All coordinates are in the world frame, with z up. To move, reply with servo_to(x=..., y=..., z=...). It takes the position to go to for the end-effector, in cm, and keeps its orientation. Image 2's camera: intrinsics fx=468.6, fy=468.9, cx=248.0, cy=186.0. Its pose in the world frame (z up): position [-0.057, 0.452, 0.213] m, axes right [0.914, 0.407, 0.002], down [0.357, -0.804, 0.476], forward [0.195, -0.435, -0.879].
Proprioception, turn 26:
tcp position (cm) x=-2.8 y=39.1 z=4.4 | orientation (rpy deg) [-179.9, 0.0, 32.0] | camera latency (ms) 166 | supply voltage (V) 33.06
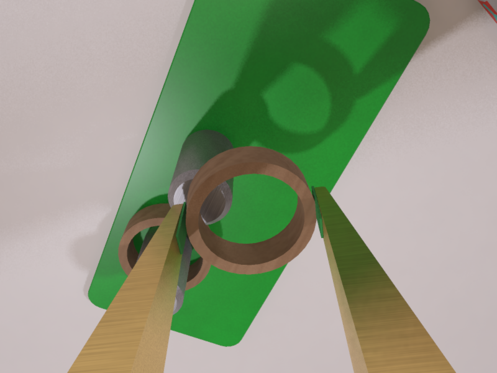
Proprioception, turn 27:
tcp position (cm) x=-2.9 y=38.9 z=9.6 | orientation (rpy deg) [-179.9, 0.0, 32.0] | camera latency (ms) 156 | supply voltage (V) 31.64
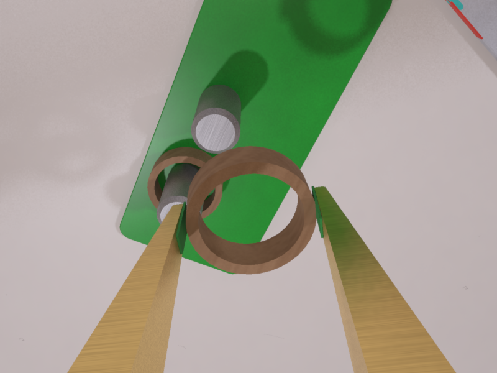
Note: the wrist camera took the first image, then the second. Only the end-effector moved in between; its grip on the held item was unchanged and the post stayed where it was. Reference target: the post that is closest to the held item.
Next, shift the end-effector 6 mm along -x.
servo_to(x=-3.5, y=38.9, z=9.6)
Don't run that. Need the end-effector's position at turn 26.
x=-2.8 y=39.1 z=4.4
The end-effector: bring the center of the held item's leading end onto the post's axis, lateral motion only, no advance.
servo_to(x=-4.1, y=38.4, z=9.6)
